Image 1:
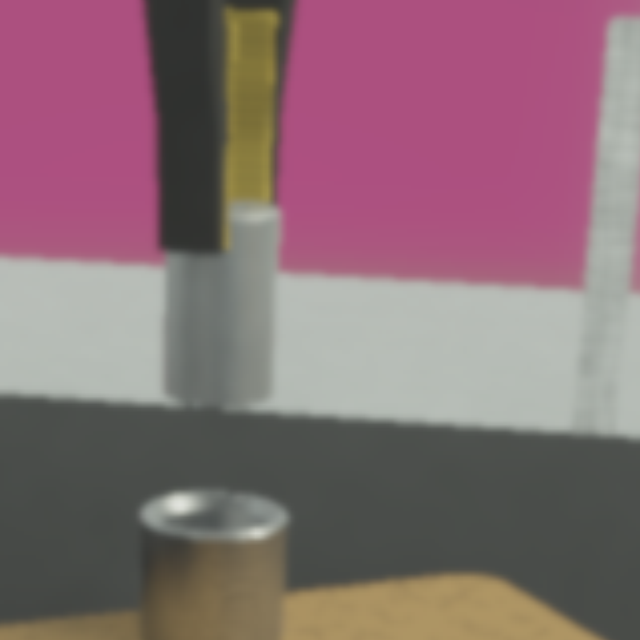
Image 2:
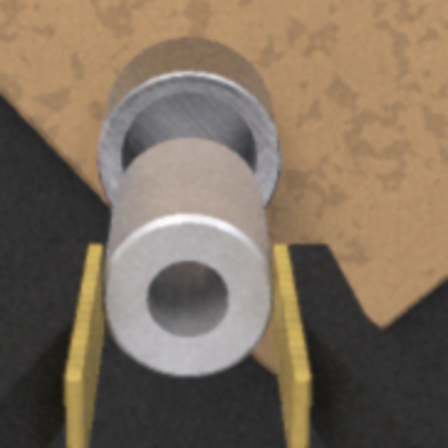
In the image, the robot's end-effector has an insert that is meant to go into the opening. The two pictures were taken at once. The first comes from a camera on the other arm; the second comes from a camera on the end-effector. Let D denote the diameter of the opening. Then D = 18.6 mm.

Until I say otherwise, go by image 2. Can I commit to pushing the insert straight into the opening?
Yes. It's lined up and straight, so guide it straight in.
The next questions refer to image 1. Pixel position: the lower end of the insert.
(217, 393)
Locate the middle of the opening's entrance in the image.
(214, 513)
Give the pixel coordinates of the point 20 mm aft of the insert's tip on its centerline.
(221, 272)
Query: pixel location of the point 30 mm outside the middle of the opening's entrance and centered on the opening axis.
(219, 338)
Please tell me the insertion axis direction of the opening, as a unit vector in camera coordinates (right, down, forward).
[-0.02, 0.93, 0.36]
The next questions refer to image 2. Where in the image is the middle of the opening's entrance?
(189, 162)
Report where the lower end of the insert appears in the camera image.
(188, 209)
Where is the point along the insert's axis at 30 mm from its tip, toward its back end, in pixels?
(187, 297)
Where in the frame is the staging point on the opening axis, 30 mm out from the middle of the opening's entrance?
(188, 234)
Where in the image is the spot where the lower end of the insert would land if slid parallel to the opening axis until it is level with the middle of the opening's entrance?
(189, 162)
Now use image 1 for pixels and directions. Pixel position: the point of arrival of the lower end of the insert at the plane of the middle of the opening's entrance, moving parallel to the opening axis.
(214, 513)
